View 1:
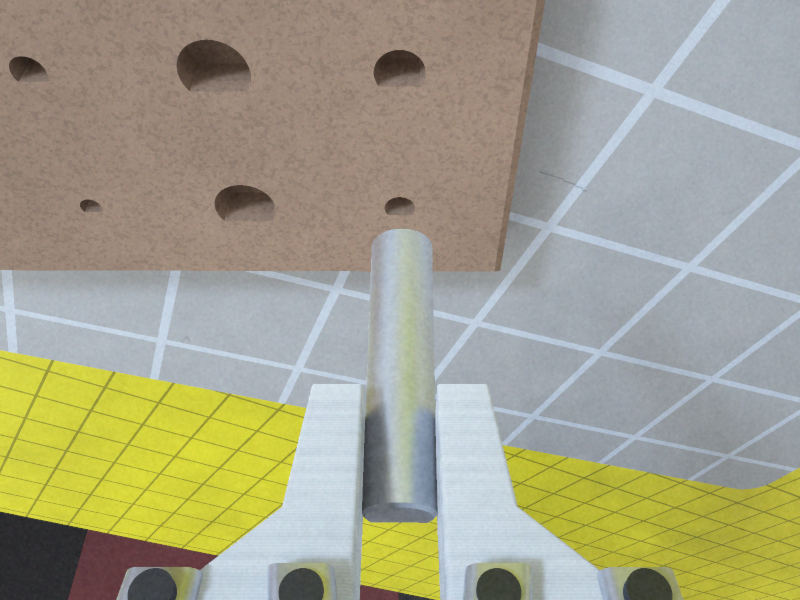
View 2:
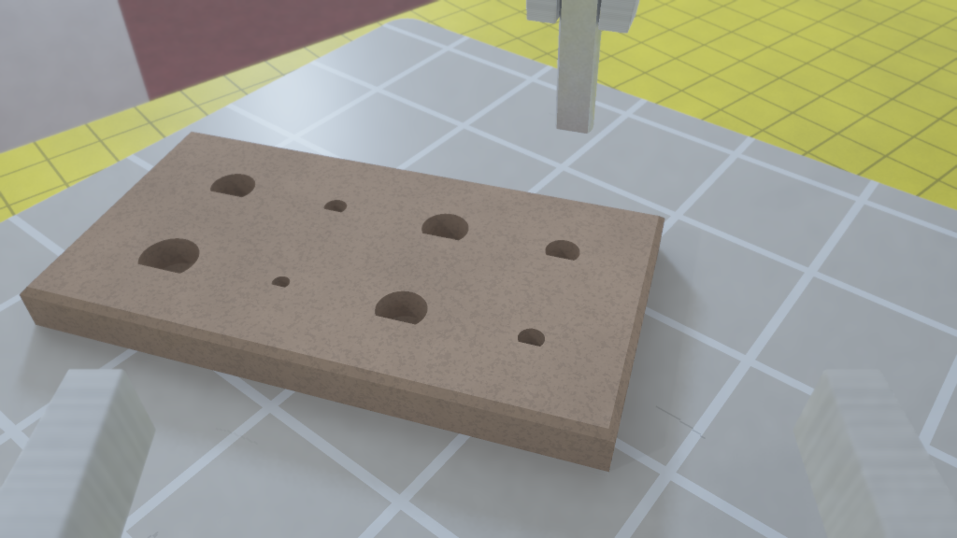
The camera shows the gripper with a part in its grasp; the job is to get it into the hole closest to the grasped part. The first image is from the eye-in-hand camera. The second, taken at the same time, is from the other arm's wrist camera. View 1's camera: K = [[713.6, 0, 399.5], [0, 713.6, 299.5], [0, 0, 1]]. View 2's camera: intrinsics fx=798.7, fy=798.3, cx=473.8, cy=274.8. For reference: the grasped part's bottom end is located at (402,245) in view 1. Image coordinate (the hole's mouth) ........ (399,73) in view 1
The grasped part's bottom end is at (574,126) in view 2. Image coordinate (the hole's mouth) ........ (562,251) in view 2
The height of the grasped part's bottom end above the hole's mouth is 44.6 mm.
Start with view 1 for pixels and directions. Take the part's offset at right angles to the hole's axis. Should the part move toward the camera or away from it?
toward
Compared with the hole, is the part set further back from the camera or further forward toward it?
Further back
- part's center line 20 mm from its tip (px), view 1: (400,354)
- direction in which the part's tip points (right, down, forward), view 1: [0.01, -0.84, 0.54]
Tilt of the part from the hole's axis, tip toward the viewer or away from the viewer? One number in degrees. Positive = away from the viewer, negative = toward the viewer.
-6
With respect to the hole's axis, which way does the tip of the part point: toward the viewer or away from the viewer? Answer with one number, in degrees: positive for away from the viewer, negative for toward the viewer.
-6
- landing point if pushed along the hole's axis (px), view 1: (402,83)
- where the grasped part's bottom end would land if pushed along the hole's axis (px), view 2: (562,256)
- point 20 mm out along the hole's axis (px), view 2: (567,197)
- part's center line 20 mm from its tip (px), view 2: (578,58)
